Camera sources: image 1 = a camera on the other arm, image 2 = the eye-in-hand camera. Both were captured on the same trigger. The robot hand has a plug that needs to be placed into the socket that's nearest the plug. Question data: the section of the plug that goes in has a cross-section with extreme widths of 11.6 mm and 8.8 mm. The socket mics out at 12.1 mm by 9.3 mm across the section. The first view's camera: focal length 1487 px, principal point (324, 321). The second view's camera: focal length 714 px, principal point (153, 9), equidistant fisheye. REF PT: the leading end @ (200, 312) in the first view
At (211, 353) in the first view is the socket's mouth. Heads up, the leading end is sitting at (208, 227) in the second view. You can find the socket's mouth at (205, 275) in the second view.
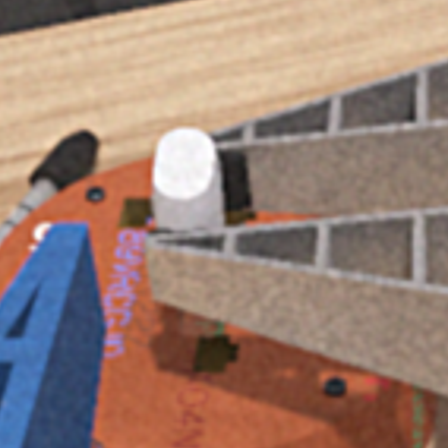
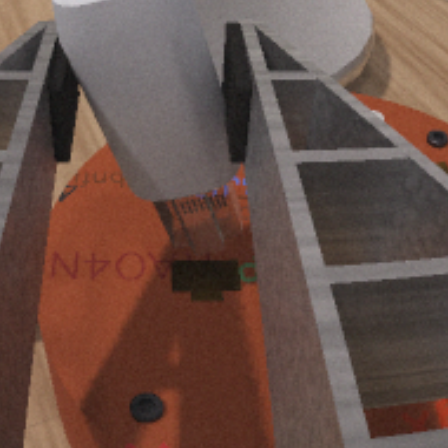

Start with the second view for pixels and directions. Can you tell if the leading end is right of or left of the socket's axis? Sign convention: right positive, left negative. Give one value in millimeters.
0

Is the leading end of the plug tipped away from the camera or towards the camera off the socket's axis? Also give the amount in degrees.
6° away

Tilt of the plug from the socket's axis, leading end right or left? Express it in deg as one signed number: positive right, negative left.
16

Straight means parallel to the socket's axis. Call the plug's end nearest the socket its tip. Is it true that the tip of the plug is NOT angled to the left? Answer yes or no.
yes
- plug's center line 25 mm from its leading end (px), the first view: (192, 244)
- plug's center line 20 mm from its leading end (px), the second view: (176, 148)
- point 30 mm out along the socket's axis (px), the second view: (215, 151)
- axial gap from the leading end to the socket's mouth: 12 mm
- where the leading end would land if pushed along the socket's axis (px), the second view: (204, 270)
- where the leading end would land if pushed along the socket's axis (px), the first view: (205, 353)
